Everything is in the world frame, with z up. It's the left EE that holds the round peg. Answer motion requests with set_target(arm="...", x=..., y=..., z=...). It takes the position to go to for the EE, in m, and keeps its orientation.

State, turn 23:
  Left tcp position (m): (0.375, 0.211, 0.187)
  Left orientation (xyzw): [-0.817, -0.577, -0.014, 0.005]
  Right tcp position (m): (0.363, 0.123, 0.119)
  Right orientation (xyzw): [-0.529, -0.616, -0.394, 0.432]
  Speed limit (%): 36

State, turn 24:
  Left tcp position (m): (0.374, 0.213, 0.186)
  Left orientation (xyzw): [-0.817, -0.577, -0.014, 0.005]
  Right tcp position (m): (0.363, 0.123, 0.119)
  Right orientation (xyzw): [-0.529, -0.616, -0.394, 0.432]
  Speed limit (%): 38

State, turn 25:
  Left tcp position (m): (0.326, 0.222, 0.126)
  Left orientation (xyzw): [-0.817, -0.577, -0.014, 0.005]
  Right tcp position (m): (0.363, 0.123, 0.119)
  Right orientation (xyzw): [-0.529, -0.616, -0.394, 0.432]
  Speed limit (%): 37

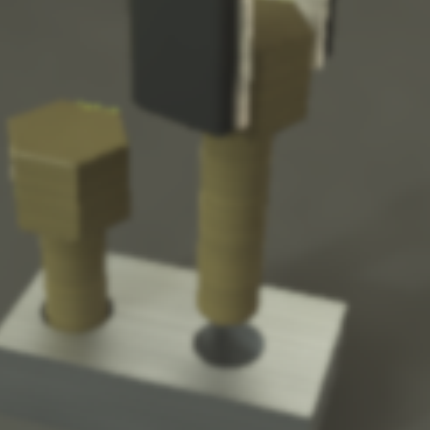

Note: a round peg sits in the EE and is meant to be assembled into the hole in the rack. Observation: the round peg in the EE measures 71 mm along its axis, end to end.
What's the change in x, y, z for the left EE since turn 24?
(-0.048, 0.009, -0.060)
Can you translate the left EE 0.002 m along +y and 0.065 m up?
set_target(arm="left", x=0.326, y=0.224, z=0.191)
